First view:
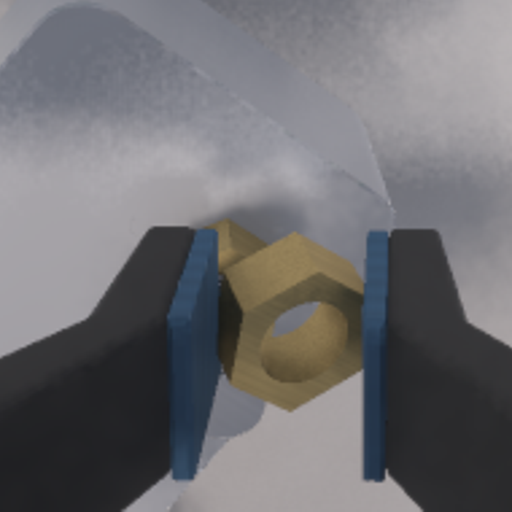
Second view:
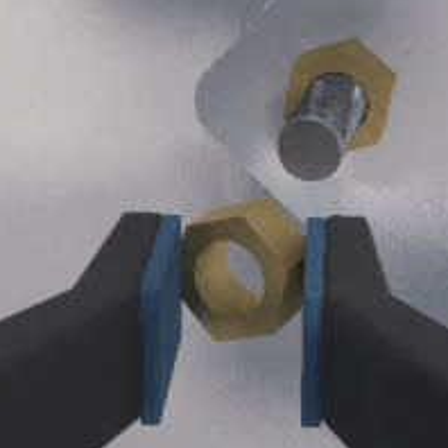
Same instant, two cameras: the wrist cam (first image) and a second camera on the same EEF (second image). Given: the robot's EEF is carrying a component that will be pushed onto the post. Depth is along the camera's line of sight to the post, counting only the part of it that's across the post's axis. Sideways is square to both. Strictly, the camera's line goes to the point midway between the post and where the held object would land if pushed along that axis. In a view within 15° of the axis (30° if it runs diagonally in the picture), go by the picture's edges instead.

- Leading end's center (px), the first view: (280, 298)
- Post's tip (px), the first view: (227, 406)
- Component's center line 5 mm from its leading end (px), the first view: (297, 330)
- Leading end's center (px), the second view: (258, 257)
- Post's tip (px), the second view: (308, 150)
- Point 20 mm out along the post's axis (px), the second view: (264, 225)
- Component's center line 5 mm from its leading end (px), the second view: (237, 273)
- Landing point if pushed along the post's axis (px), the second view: (262, 250)
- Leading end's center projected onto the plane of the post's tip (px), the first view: (279, 288)
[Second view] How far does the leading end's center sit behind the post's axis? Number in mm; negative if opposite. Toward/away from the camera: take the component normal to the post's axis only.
14
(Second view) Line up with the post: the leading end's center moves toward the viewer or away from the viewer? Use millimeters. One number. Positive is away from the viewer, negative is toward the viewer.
-14
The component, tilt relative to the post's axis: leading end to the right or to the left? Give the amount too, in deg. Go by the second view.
13° right
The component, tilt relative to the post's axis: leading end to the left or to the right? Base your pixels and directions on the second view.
Right
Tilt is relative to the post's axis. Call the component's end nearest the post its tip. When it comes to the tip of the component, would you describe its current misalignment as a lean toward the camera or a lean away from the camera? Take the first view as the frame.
Toward
